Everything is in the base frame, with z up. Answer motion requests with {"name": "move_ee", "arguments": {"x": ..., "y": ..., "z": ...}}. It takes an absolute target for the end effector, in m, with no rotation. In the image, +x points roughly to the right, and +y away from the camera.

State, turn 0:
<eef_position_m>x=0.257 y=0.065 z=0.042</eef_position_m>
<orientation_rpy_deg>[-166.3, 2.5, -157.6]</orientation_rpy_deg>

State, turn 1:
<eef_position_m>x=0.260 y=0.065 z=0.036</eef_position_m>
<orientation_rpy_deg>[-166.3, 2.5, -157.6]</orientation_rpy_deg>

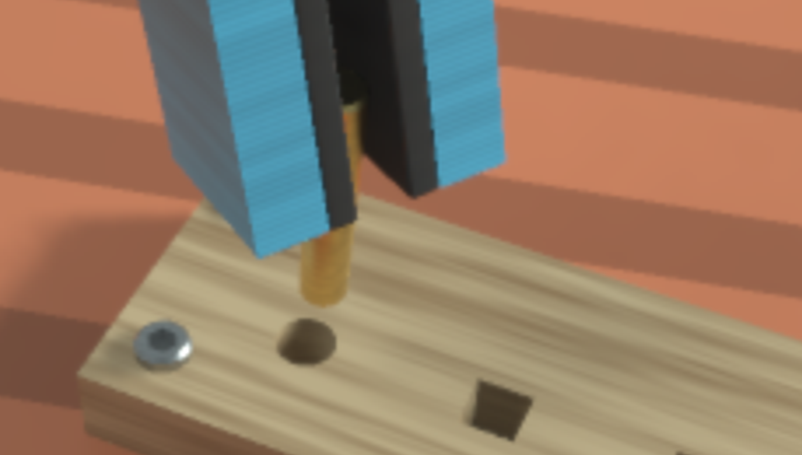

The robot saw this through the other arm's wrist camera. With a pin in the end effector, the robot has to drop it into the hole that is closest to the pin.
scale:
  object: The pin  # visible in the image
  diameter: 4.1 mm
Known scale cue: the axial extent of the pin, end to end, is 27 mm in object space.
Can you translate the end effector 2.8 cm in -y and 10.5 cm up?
{"name": "move_ee", "arguments": {"x": 0.260, "y": 0.037, "z": 0.141}}
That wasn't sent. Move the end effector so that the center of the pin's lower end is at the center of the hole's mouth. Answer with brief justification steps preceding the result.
Now at x=0.260 y=0.065 z=0.036
Move by x=-0.001 y=0.002 z=-0.010
x: 0.260 - 0.001 = 0.259
y: 0.065 + 0.002 = 0.067
z: 0.036 - 0.010 = 0.026
So: {"name": "move_ee", "arguments": {"x": 0.259, "y": 0.067, "z": 0.026}}
